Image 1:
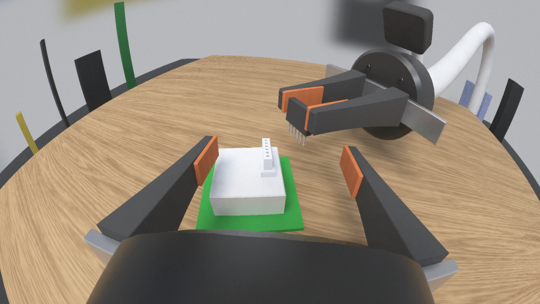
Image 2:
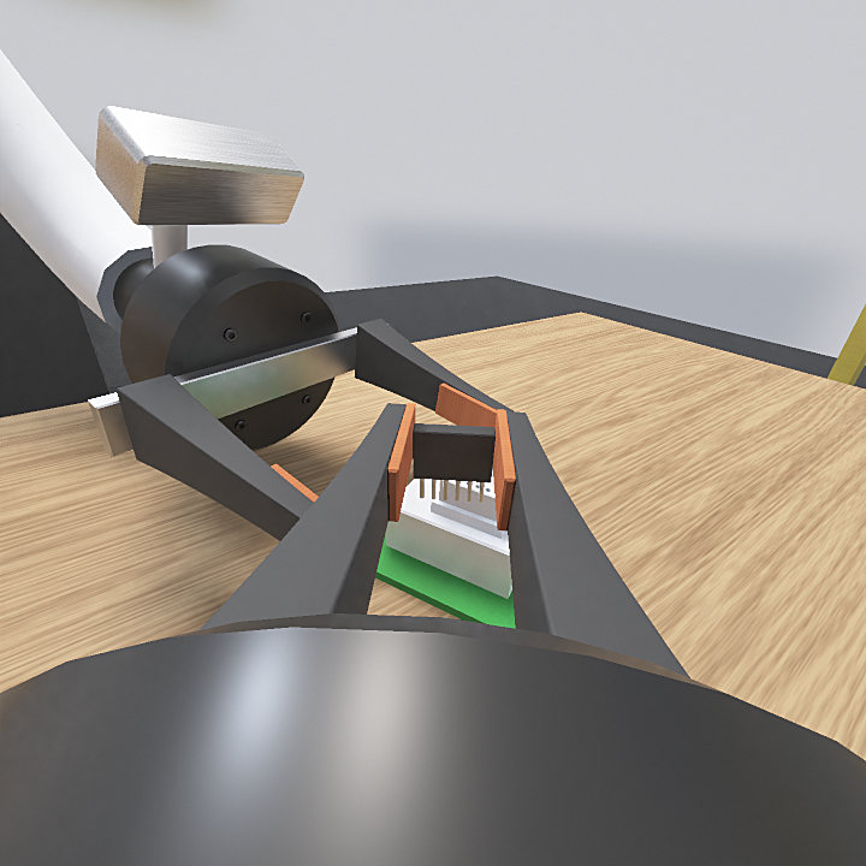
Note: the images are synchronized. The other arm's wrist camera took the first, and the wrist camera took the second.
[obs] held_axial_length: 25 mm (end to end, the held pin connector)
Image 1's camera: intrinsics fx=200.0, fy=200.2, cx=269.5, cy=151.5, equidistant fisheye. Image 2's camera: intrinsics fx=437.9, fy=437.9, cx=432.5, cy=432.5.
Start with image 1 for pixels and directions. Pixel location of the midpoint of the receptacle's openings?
(266, 147)
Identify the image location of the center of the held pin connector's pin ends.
(295, 138)
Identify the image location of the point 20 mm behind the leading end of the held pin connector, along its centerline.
(300, 111)
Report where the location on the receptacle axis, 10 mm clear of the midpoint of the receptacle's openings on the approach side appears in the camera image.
(267, 134)
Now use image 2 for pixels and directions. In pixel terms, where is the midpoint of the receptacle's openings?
(473, 484)
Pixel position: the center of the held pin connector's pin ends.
(451, 499)
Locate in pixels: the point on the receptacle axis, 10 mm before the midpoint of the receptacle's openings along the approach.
(476, 459)
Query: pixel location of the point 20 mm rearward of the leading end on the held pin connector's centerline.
(453, 443)
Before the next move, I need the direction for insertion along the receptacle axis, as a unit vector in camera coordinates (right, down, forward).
[-0.04, 0.87, 0.49]
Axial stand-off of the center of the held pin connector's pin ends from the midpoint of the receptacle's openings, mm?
6.5 mm
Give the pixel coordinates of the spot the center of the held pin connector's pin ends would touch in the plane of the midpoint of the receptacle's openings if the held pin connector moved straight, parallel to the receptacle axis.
(449, 515)
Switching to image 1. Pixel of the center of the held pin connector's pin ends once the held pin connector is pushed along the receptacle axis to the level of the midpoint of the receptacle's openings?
(294, 146)
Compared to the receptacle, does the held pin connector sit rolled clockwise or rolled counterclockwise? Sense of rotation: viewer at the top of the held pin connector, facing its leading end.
Counterclockwise
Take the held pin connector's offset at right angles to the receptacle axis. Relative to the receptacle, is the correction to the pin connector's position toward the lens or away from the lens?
Toward the lens
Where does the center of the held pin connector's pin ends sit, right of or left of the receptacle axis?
Right
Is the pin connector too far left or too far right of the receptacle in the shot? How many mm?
Right, 18.4 mm
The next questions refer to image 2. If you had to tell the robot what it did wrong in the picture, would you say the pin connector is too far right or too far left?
I'd say it's too far left.
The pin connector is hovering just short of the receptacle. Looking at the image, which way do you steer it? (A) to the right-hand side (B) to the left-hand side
A
